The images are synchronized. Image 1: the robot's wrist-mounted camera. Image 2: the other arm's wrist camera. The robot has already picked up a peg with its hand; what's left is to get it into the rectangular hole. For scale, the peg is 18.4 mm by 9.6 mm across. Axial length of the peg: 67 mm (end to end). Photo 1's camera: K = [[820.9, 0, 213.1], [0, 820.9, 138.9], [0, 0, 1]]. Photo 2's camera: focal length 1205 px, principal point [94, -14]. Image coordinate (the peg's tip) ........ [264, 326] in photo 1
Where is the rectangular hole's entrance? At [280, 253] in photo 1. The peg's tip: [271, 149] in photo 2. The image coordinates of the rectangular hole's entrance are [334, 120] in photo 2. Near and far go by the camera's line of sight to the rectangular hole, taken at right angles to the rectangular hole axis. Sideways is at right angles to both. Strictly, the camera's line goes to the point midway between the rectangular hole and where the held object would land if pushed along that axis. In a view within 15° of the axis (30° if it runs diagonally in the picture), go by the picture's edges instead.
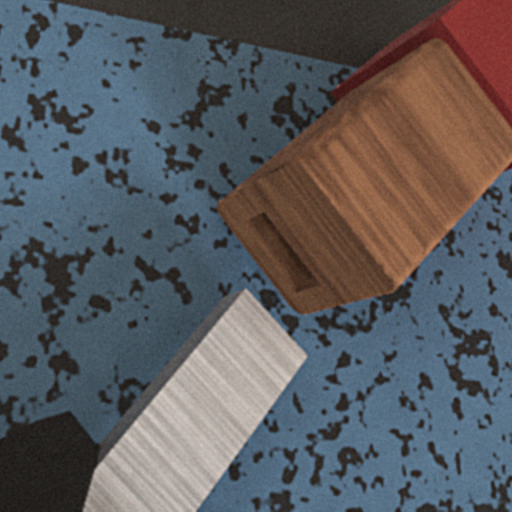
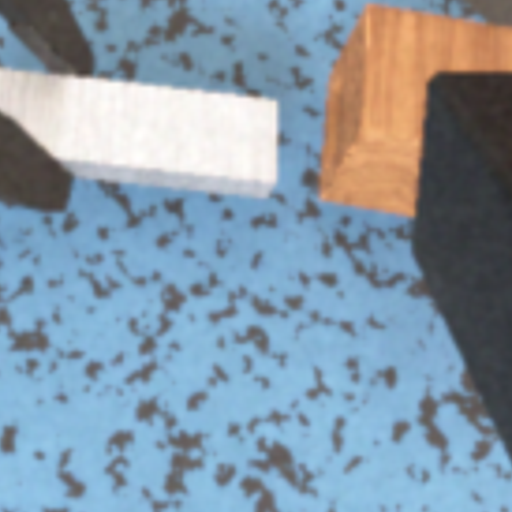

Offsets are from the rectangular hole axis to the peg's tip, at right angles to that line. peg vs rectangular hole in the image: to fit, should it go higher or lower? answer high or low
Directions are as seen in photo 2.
high
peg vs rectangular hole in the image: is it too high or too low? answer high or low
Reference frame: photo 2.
low
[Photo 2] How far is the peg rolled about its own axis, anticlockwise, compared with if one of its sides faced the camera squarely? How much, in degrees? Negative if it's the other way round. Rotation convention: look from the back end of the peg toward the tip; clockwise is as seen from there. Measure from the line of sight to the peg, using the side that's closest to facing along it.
24
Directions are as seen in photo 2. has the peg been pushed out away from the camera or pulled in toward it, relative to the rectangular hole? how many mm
pulled in toward the camera, 3 mm
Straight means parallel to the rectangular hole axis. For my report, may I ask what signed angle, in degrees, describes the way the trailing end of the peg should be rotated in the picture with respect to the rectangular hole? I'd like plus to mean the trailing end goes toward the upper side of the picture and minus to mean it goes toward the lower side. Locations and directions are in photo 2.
+4°
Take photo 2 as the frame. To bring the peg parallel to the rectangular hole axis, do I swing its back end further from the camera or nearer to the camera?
further
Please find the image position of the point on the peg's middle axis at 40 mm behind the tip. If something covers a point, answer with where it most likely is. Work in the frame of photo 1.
[137, 488]
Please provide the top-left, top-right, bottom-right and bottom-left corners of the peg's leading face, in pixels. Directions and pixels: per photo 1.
[223, 297], [245, 288], [307, 356], [282, 361]
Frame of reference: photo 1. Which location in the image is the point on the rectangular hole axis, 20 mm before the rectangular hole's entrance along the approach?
[216, 314]
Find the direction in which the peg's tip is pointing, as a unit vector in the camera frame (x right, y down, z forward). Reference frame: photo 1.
[0.59, -0.58, 0.56]
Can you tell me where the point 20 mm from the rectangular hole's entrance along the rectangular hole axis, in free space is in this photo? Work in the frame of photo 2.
[242, 103]
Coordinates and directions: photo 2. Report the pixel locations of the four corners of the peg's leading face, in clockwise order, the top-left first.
[276, 101], [277, 182], [266, 198], [266, 119]
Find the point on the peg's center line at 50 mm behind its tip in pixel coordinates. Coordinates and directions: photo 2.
[38, 122]
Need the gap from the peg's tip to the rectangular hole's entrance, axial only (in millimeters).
13 mm
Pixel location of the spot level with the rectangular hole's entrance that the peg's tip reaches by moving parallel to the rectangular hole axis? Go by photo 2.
[329, 160]
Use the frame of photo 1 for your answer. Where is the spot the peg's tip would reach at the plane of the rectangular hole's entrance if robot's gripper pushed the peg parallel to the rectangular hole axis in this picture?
[303, 287]
